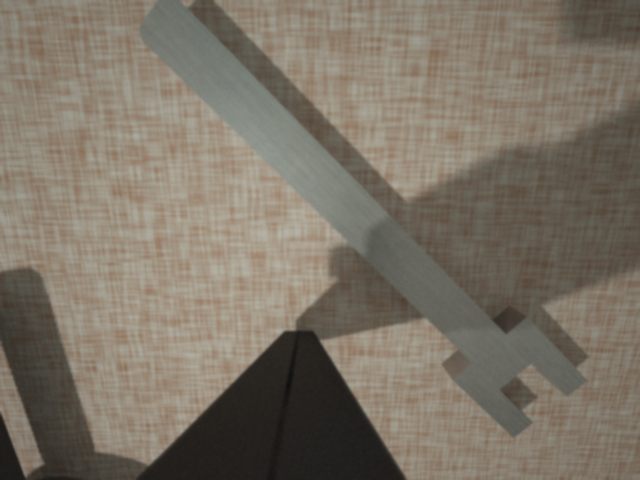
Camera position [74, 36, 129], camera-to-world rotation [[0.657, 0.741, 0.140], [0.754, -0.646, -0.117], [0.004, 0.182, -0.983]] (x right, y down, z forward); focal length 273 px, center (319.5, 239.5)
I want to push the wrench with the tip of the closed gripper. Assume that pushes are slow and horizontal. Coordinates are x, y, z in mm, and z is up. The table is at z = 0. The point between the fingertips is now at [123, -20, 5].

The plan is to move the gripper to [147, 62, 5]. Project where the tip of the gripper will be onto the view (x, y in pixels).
[462, 272]

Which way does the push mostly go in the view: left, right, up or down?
right

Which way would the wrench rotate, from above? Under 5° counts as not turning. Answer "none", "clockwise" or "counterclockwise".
counterclockwise
